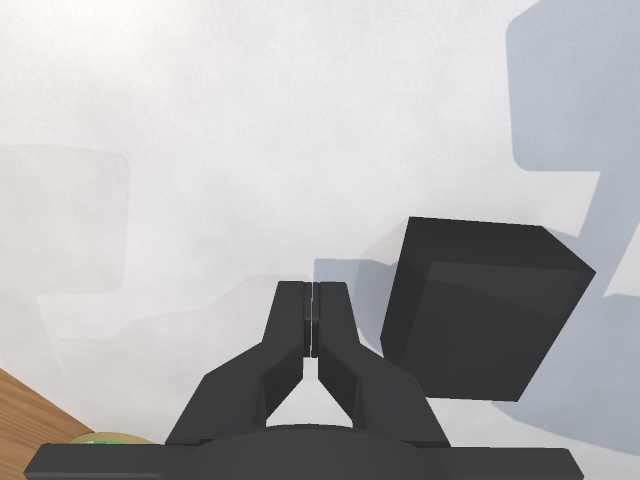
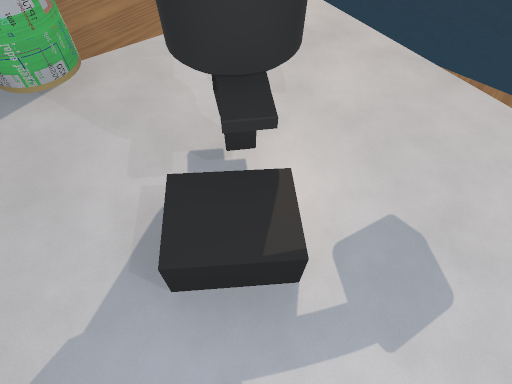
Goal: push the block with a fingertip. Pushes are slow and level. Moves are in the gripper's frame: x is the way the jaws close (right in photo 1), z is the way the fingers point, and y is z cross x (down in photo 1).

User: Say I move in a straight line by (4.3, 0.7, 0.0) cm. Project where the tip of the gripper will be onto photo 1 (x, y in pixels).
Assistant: (430, 318)

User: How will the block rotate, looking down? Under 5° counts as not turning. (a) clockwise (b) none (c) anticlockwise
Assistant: b
